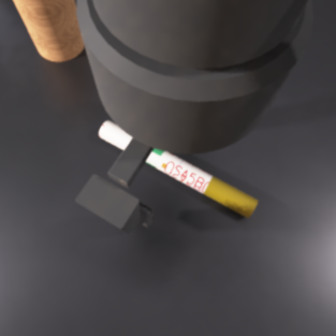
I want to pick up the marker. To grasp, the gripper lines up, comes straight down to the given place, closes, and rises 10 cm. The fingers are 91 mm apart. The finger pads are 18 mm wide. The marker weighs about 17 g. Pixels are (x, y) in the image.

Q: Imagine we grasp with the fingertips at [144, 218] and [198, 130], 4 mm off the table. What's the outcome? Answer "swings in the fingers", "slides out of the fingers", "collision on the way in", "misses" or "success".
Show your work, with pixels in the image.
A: Way in: clear.
The fingers overlap it by 12 mm from their tips.
Width at the pads: 15 mm
Once gripped, the pads press on it head-on.
Weight: about 17 g
Center of mass: [175, 167], 1 mm horizontally from the middle of where it's gripped
The pads can hold that.
Answer: success
